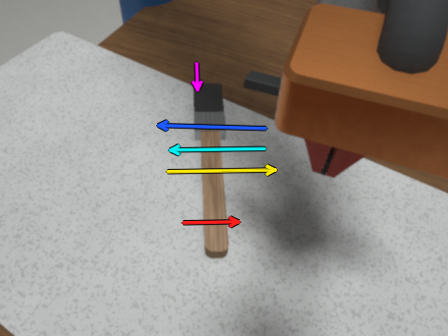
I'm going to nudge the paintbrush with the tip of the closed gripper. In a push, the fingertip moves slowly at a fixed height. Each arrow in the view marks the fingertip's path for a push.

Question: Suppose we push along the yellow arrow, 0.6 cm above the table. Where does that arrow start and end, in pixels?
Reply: From [168, 171] to [275, 169]

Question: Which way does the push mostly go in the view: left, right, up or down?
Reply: right

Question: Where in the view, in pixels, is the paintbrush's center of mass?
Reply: [210, 146]

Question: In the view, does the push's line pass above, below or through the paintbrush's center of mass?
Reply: Below it

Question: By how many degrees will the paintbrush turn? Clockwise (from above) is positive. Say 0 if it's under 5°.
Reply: -43
